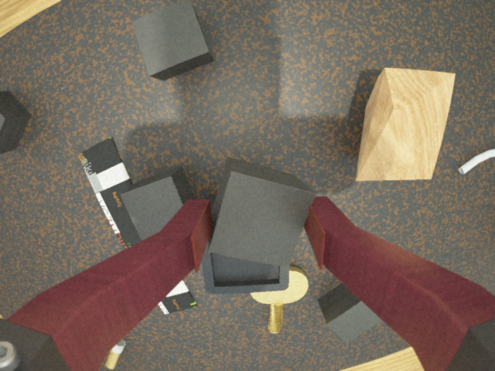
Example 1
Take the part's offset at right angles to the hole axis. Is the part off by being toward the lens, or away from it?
Toward the lens, 32.3 mm.
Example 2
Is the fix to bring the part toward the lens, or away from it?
Away from the lens, 32.3 mm.
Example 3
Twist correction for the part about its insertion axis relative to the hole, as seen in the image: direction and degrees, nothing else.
counterclockwise 19°
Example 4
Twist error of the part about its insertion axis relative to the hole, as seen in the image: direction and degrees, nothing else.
clockwise 19°
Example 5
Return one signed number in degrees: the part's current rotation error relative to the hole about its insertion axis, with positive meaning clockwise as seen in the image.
19
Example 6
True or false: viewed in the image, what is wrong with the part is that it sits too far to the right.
True
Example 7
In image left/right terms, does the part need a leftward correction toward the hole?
Yes
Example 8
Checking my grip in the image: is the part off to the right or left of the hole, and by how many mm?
Right, 4.6 mm
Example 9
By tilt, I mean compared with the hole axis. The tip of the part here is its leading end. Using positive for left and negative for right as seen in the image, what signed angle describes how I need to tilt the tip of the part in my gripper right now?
-5°
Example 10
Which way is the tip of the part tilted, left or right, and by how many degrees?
Left, 5 degrees
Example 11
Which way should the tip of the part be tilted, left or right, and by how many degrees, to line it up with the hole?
Right, 5 degrees
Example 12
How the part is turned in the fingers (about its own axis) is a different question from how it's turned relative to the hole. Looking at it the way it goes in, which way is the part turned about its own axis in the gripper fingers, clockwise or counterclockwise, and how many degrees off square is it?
19° clockwise
